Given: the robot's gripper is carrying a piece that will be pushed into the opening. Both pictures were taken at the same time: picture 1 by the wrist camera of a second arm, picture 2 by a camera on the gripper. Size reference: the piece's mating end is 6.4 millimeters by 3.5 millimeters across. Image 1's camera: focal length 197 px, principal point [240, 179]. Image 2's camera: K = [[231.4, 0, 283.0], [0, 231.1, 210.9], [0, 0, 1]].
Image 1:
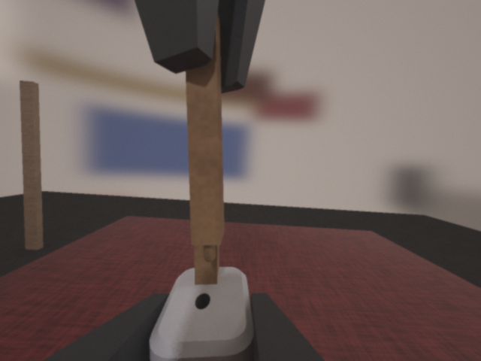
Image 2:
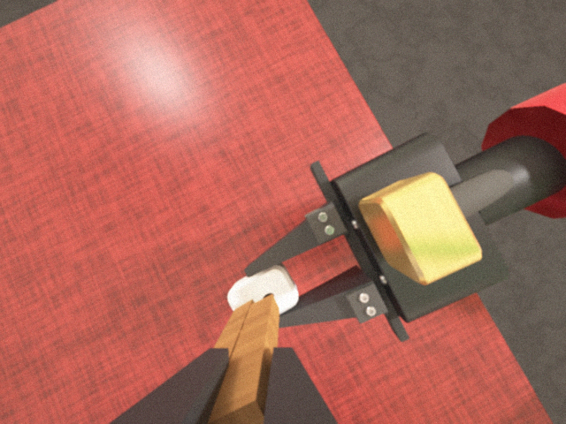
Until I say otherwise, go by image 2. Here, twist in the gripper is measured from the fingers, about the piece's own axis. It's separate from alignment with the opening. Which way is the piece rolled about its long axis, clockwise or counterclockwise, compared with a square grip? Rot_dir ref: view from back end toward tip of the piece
counterclockwise
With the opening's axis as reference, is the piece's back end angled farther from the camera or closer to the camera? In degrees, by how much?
farther, 2 deg
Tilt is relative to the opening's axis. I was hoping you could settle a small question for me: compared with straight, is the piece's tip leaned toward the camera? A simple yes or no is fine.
Yes
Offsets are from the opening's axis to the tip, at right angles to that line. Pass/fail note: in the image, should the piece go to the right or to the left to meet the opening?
To the right
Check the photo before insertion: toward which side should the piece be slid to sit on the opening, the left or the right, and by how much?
The right, 0.7 mm
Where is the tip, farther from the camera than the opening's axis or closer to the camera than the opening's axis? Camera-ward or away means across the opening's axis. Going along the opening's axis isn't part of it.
closer
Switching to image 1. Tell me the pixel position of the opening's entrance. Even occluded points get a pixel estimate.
[202, 300]
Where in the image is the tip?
[210, 257]
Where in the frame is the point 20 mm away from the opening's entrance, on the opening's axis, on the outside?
[202, 242]
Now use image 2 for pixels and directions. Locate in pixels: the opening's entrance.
[268, 297]
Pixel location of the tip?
[266, 301]
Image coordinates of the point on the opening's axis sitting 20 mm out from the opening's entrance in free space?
[265, 310]
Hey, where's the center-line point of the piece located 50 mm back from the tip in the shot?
[253, 359]
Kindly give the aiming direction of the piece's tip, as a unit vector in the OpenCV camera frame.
[0.01, 0.01, 1.00]
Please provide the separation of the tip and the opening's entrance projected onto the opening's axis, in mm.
15.5 mm
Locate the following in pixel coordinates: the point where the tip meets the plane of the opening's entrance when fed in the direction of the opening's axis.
[268, 292]
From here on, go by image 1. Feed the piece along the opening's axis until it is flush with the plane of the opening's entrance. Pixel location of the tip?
[210, 303]
